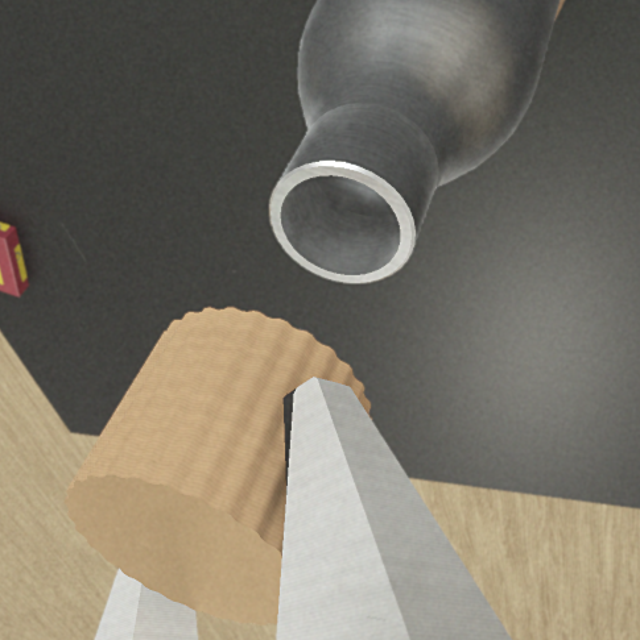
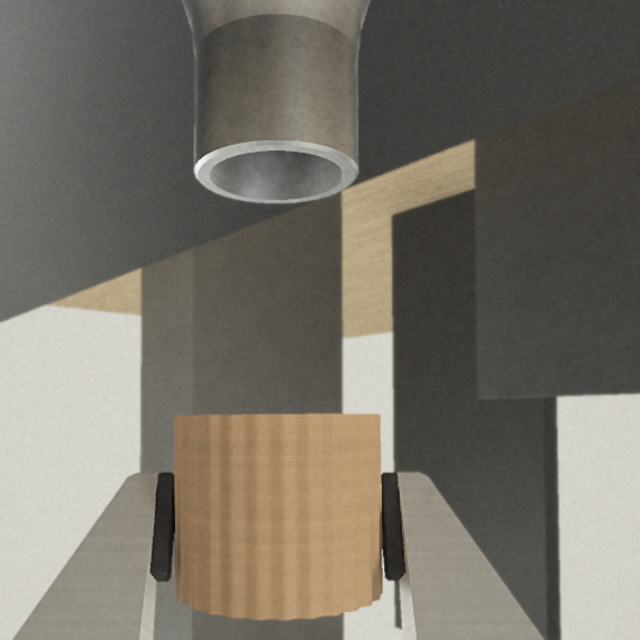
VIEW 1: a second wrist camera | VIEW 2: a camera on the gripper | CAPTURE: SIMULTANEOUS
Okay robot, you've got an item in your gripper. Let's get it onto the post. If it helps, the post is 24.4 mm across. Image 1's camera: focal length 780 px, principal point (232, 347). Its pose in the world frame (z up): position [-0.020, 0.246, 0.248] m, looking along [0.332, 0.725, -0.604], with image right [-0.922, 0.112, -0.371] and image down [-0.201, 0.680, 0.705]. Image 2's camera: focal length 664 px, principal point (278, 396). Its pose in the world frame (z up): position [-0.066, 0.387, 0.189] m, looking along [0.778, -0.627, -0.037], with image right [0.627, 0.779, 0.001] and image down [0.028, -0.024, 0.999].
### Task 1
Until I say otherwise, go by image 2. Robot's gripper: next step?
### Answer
It's lined up and straight, so guide it straight on.
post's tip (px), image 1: (339, 227)
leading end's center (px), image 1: (261, 390)
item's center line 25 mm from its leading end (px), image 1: (183, 551)
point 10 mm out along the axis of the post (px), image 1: (320, 267)
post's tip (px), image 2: (276, 177)
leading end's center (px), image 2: (277, 415)
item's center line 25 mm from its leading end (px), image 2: (278, 585)
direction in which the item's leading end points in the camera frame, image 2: [-0.01, -1.00, 0.03]
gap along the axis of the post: 35.5 mm
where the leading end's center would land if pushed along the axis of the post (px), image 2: (276, 178)
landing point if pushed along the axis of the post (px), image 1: (338, 227)
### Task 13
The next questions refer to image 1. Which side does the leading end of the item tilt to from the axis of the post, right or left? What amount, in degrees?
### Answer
right, 0.2°
